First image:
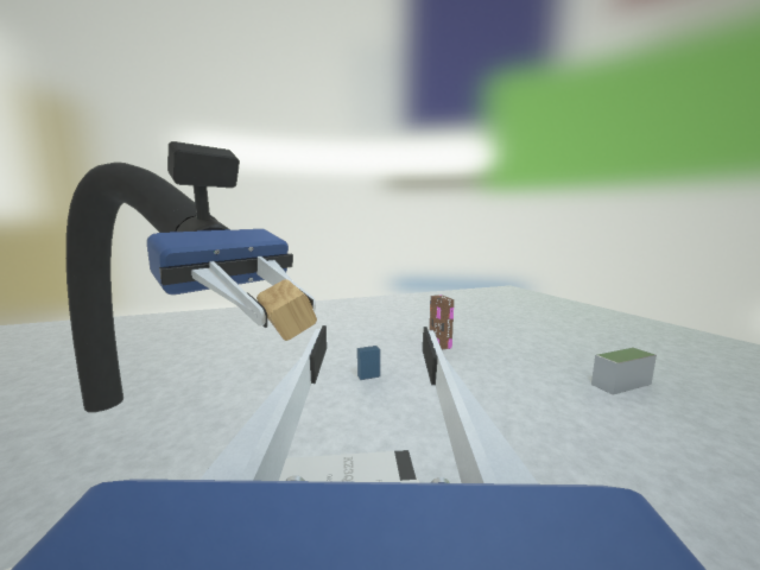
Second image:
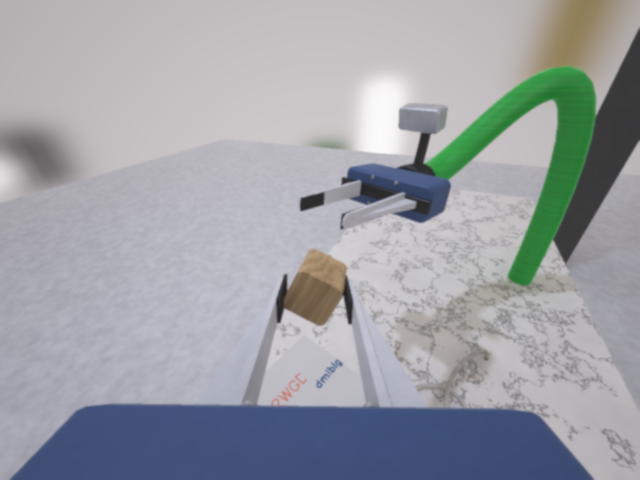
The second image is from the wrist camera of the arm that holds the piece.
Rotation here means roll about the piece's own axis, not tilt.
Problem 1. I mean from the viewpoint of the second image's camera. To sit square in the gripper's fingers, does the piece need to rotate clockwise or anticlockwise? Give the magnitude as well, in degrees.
anticlockwise, 25 deg
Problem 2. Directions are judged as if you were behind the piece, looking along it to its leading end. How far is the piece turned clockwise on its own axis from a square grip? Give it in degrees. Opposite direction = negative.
25
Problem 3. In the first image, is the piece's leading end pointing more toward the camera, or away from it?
toward
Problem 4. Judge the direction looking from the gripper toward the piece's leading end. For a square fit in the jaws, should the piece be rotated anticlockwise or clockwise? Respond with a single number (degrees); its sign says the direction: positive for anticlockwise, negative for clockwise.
25
